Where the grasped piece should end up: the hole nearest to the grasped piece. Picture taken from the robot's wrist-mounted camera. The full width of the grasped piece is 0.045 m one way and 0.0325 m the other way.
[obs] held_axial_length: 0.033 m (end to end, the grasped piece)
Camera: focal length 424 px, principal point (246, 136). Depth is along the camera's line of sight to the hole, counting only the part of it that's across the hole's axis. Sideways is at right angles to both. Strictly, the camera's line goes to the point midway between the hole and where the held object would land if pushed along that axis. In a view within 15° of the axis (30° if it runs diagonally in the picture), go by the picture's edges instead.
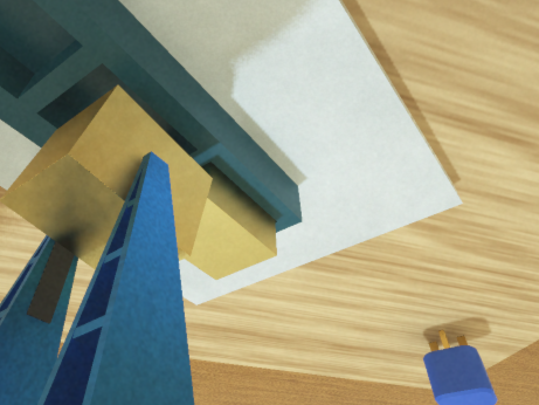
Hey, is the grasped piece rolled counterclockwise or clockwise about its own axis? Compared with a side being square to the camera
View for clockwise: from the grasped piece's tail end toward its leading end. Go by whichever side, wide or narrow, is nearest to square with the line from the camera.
Clockwise
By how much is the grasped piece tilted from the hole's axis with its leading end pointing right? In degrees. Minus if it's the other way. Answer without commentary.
8
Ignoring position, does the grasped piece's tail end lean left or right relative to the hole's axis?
Left
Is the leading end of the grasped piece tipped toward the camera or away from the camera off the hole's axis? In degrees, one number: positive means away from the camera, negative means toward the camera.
0
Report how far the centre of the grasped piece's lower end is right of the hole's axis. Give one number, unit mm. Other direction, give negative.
7
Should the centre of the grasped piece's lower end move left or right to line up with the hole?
Left
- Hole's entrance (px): (120, 132)
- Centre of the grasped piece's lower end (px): (135, 154)
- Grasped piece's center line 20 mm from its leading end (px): (113, 196)
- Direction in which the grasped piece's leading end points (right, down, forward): [0.13, -0.61, 0.79]
